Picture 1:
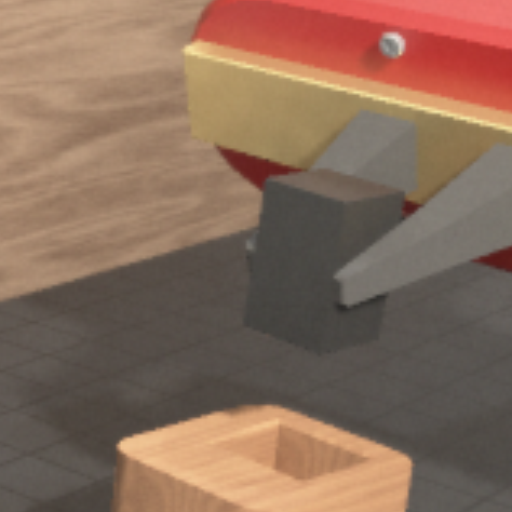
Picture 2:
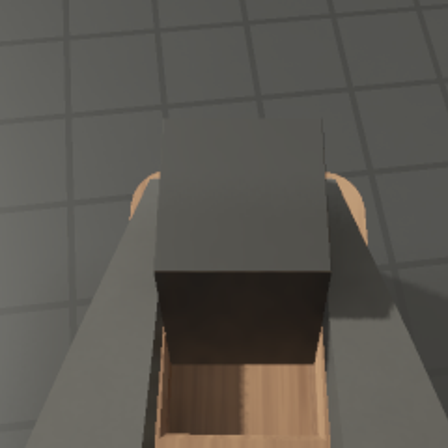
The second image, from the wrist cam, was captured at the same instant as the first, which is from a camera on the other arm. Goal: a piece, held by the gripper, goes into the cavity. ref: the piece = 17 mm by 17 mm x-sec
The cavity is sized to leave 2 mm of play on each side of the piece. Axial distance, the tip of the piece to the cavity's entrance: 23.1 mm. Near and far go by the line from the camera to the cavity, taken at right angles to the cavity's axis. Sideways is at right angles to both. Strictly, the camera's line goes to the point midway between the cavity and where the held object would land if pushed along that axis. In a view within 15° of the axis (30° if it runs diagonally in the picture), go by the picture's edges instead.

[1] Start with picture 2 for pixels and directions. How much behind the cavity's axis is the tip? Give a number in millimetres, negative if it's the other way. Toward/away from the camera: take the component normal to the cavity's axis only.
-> -0.2

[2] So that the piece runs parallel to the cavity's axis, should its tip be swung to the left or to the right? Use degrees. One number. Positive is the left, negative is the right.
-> 2.0
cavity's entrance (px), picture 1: (290, 448)

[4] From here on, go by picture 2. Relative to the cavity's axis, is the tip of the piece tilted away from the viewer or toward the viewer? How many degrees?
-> away, 0.4°
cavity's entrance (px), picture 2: (242, 355)
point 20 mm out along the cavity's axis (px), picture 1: (303, 347)
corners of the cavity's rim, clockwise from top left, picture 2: (172, 283), (312, 285), (319, 434), (165, 432)
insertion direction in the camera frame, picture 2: [-0.04, 0.62, 0.78]
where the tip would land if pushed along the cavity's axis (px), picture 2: (236, 356)
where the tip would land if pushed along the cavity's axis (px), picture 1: (294, 449)

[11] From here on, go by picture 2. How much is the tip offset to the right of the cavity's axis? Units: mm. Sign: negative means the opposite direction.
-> -0.8
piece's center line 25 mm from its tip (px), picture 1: (332, 201)
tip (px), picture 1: (310, 332)
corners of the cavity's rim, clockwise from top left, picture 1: (208, 440), (279, 419), (373, 456), (302, 479)
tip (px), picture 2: (242, 295)

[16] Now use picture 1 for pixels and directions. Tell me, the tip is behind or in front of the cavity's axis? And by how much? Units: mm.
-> in front, 0.4 mm
